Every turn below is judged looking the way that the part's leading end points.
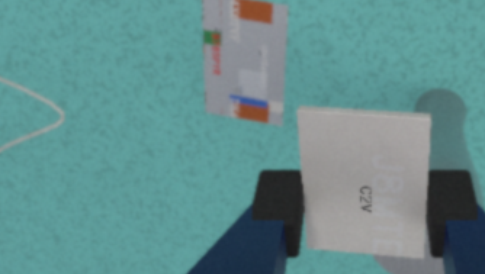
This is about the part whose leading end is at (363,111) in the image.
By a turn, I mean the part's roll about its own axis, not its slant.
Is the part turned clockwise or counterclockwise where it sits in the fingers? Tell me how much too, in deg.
9° counterclockwise
